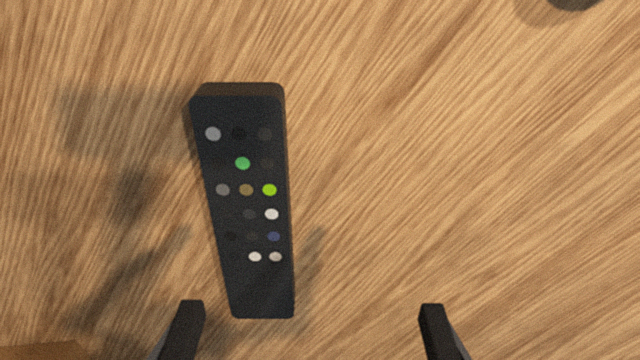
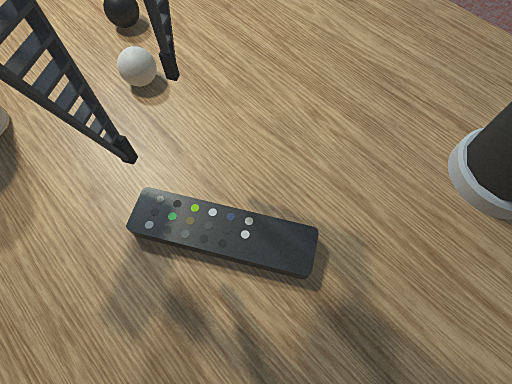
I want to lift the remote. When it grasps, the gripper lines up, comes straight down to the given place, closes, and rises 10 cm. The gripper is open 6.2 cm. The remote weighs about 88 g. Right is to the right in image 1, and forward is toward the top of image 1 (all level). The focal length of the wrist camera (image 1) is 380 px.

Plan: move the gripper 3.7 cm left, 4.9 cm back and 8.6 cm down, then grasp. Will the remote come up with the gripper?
No

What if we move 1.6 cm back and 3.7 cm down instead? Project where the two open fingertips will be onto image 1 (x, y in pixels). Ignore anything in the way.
(235, 254) and (392, 257)
